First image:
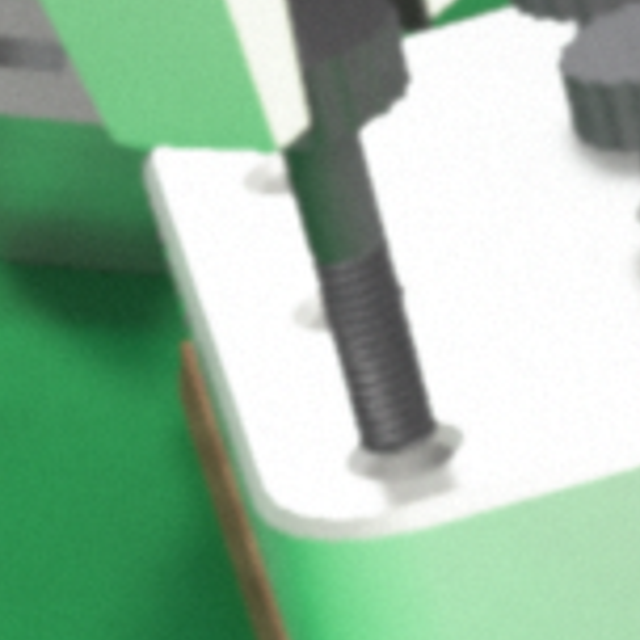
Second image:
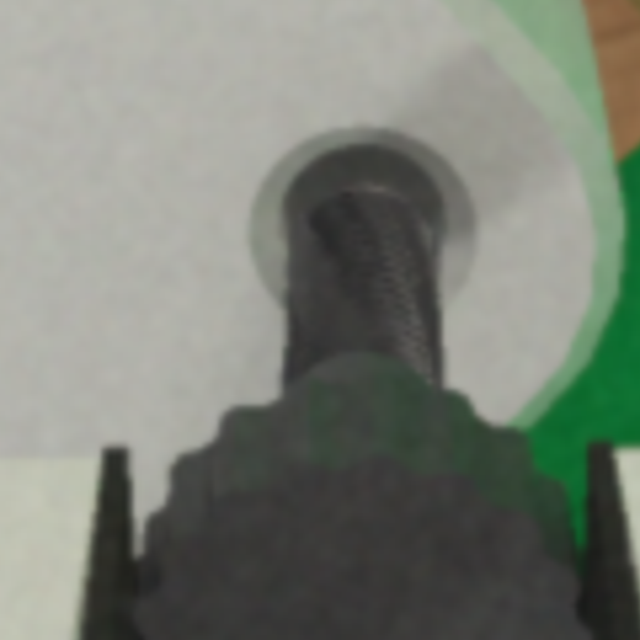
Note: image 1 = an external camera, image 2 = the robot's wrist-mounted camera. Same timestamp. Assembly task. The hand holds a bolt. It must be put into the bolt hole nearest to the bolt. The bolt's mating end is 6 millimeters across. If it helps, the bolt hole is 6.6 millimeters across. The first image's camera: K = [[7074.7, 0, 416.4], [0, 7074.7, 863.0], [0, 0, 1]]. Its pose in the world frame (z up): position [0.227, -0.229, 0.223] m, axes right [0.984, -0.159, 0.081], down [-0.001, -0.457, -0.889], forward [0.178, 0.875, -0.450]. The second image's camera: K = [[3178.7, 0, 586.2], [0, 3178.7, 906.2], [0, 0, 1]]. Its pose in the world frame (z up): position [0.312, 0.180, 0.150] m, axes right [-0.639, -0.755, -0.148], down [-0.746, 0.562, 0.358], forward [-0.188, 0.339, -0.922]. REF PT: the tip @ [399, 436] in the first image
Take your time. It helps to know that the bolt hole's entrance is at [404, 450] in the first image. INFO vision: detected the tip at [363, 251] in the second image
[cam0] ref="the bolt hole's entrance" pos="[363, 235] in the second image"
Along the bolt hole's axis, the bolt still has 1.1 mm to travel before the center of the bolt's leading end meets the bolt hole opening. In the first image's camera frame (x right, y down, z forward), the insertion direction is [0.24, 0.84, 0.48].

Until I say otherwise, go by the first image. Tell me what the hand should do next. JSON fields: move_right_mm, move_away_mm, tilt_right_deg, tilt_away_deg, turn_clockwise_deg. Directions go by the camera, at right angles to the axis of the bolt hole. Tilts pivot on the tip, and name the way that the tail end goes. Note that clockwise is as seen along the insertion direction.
{"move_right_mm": 0.1, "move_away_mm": -0.1, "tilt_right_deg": 0, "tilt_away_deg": 0, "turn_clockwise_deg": 0}
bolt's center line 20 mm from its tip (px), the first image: [330, 179]
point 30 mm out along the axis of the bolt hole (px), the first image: [299, 62]
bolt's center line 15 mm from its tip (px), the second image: [363, 426]
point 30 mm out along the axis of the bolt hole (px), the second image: [369, 622]
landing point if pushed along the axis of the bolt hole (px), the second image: [363, 239]
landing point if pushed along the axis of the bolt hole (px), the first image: [403, 450]
